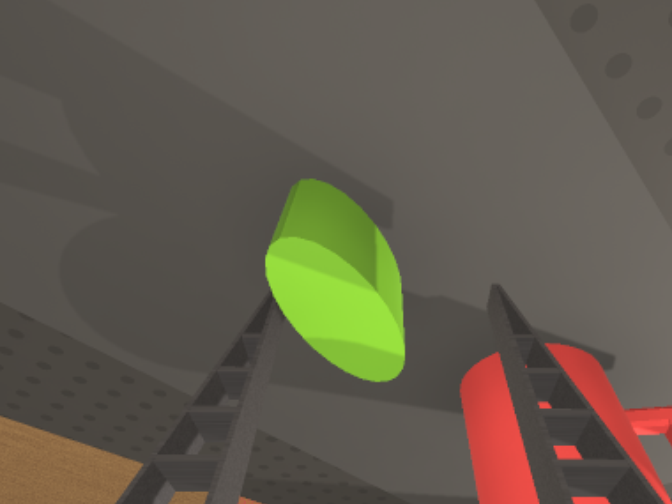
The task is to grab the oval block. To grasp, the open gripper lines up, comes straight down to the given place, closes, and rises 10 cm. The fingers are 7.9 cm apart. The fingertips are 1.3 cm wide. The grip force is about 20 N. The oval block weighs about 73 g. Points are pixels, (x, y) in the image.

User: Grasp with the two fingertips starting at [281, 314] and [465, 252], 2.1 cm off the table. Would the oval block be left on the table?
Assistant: No
